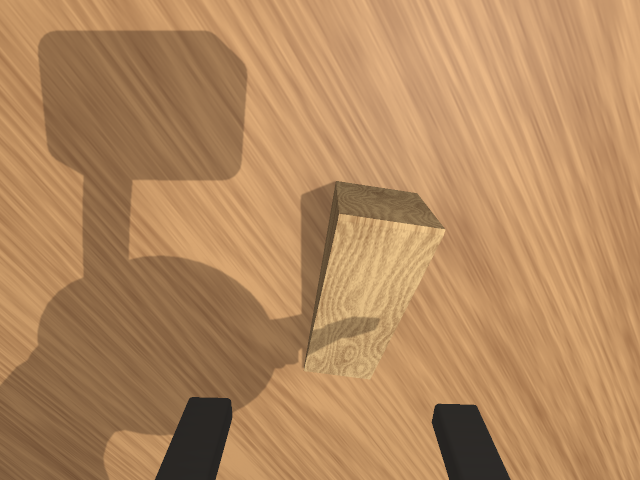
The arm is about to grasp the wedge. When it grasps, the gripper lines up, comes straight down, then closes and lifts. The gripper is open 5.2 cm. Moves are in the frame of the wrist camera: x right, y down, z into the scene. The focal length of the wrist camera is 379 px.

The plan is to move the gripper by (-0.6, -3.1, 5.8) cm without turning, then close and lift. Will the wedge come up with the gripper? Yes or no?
No

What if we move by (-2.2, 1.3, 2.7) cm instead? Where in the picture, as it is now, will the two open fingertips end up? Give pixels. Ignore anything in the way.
(186, 412) and (343, 416)

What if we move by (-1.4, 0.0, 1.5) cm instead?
(196, 385) and (369, 389)

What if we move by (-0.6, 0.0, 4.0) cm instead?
(240, 359) and (382, 363)
